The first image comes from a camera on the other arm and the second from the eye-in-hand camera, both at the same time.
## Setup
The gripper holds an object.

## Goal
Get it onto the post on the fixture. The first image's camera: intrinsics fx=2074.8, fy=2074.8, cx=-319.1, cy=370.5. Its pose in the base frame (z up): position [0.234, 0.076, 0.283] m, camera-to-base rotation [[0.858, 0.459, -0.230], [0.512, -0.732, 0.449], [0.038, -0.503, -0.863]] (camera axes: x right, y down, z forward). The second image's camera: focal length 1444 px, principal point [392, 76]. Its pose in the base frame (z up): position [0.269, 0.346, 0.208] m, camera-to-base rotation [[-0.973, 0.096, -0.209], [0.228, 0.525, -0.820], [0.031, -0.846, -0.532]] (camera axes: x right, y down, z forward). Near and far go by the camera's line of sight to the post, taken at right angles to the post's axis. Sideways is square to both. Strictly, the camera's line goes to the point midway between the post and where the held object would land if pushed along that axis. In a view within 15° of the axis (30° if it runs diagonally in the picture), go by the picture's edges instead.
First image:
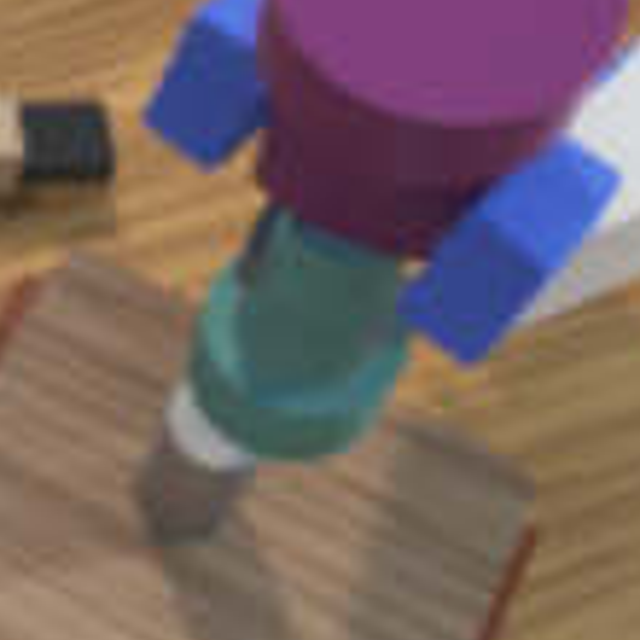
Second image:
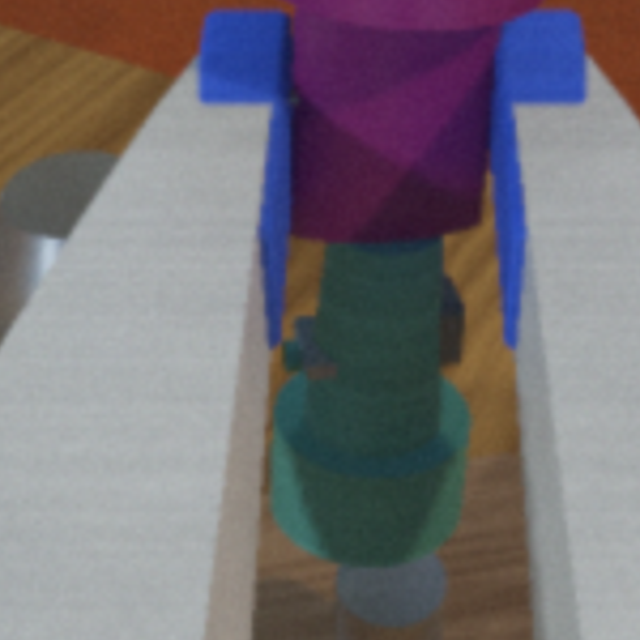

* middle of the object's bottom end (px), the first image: [285, 374]
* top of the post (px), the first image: [224, 421]
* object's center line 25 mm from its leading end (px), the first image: [326, 276]
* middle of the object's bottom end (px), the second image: [365, 500]
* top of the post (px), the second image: [391, 579]
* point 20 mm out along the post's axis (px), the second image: [396, 471]
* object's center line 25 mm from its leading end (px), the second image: [378, 330]
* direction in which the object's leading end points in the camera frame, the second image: [-0.06, 0.91, 0.41]
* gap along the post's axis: 16 mm
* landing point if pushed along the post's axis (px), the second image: [363, 583]
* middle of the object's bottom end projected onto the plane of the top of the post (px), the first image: [250, 435]
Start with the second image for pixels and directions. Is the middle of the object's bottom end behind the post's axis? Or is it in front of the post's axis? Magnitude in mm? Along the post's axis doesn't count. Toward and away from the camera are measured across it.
1 mm in front
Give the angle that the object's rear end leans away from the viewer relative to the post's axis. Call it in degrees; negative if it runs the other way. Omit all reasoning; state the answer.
8
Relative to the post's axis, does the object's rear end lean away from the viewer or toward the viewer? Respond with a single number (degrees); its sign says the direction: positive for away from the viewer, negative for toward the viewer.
8
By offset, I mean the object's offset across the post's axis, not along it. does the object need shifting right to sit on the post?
yes
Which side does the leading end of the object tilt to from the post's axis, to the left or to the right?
left
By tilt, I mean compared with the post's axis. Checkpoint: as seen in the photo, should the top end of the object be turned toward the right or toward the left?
left
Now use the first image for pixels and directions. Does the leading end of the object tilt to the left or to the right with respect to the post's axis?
right
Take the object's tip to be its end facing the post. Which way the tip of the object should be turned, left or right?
It should be turned to the left.
